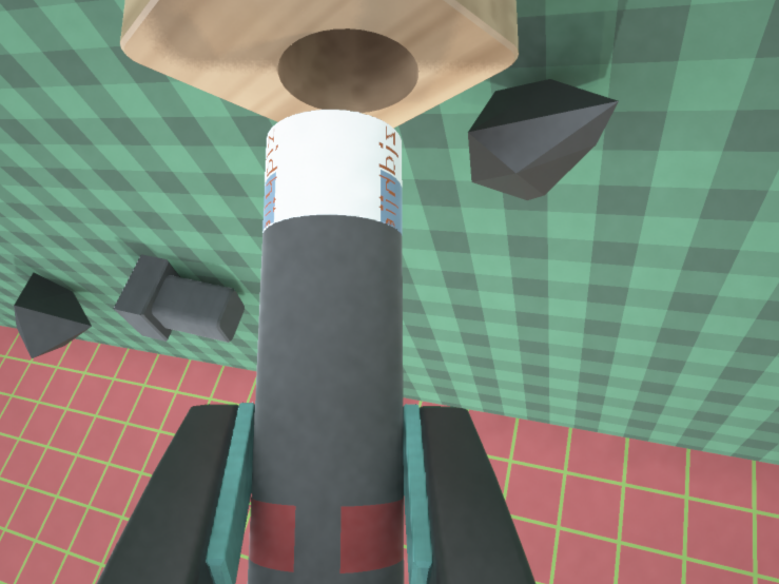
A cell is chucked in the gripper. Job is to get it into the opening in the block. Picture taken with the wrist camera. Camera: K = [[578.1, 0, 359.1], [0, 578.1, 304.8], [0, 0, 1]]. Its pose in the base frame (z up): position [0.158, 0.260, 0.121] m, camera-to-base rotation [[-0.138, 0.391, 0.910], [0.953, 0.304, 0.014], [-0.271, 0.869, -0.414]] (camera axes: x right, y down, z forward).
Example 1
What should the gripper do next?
Shift the cell 2 mm right. Then push it straight in.
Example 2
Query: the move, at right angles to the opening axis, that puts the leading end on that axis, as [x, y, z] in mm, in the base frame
[0.2, 1.8, -0.6]
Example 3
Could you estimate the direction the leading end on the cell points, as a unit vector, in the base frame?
[-0.21, -0.29, -0.94]
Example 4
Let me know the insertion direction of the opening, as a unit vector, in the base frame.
[-0.19, -0.28, -0.94]
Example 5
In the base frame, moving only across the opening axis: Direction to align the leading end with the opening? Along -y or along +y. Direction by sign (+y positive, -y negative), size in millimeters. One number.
2
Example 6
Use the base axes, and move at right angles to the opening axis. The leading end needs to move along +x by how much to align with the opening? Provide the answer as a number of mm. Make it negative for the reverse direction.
0
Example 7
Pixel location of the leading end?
[334, 142]
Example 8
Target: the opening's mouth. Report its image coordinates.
[348, 76]
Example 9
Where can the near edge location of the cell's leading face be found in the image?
[334, 107]
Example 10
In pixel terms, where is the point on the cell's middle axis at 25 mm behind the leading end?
[331, 299]
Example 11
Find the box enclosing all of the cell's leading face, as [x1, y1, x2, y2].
[267, 107, 401, 171]
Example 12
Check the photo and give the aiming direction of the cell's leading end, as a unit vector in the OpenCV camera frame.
[0.01, -0.98, 0.20]
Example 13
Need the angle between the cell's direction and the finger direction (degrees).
39°
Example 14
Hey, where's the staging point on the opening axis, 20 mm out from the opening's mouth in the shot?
[345, 191]
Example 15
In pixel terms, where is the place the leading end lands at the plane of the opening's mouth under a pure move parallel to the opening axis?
[336, 74]
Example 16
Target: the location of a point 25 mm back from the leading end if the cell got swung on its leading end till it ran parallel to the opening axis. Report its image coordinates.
[330, 298]
